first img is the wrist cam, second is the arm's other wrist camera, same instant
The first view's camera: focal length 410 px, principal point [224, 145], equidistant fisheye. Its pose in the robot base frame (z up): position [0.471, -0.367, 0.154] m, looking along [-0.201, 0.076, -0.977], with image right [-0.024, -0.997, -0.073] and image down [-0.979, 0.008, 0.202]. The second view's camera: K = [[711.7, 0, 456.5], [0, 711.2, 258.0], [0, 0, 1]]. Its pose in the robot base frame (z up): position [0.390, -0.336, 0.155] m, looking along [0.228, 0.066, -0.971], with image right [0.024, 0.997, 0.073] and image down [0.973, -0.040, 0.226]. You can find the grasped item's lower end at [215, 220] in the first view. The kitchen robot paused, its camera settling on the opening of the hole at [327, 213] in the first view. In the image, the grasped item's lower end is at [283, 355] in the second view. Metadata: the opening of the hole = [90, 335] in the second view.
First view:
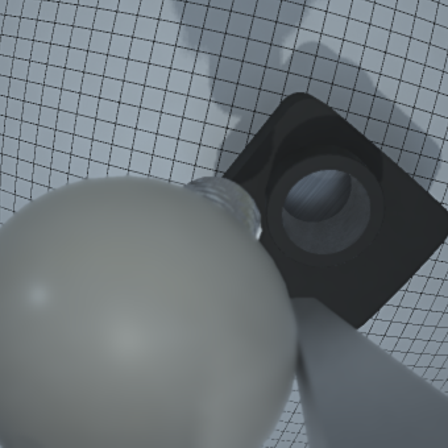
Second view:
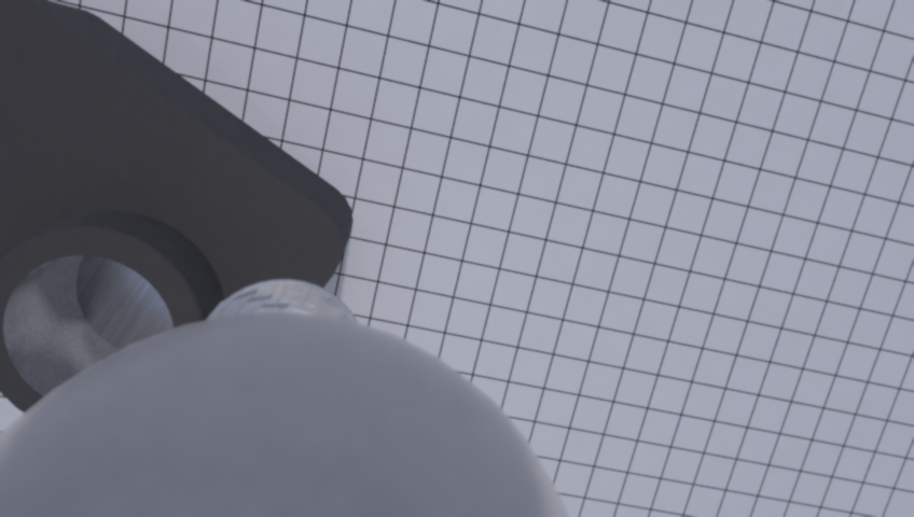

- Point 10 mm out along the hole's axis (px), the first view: [333, 226]
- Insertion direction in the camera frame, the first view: [0.07, -0.20, 0.98]
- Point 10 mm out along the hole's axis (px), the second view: [61, 358]
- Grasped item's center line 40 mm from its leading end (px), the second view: [276, 509]
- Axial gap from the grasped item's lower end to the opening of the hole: 9 mm
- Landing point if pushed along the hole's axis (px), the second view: [291, 336]
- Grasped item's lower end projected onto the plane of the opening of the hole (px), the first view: [217, 209]
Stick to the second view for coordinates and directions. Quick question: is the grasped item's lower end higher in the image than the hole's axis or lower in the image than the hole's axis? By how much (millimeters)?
Lower, 1 mm
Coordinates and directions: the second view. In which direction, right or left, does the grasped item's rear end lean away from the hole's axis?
Right
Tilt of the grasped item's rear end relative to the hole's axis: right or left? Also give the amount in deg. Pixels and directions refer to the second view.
Right, 8°
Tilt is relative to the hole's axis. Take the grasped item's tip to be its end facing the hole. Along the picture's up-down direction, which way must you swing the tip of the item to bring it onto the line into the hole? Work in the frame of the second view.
Downward
